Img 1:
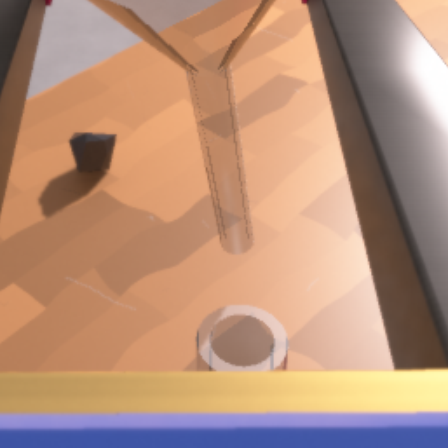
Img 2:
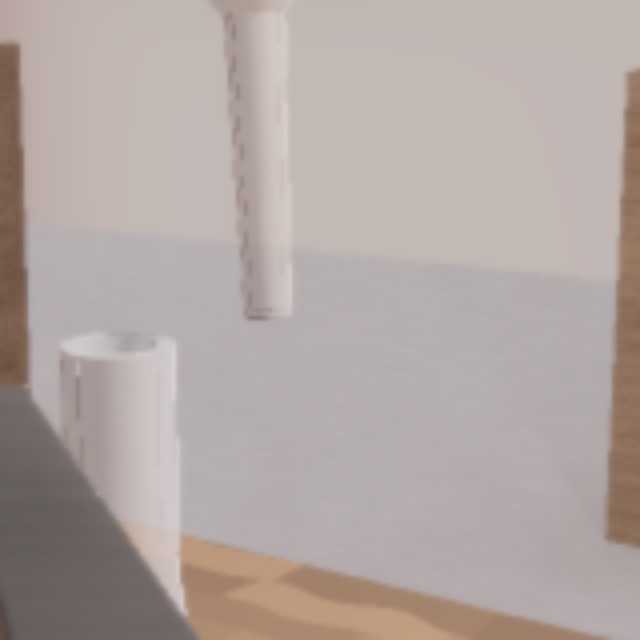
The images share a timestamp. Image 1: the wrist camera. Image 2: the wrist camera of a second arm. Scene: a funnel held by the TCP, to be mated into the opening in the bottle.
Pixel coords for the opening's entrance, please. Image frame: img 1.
(242, 339)
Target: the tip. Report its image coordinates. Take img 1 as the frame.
(237, 242)
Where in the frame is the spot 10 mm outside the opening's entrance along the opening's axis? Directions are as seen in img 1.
(243, 286)
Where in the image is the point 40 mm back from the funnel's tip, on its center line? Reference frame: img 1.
(201, 25)
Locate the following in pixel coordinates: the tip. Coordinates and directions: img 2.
(268, 317)
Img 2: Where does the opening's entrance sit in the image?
(117, 345)
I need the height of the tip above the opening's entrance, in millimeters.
2.5 mm
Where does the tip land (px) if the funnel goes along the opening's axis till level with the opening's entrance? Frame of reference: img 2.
(268, 338)
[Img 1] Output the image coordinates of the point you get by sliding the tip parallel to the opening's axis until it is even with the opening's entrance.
(237, 254)
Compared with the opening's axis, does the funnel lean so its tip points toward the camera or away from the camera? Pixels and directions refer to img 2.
toward
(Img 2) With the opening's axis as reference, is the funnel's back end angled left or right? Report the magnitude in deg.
left, 2°
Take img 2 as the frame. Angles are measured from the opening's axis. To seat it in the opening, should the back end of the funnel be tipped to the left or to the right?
right
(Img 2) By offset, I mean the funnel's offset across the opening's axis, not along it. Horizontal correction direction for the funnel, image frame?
left
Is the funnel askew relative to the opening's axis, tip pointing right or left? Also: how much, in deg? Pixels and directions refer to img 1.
right, 8°
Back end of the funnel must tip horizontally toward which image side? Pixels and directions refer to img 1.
Right
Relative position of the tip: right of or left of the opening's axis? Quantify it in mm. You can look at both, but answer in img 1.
left, 1.1 mm
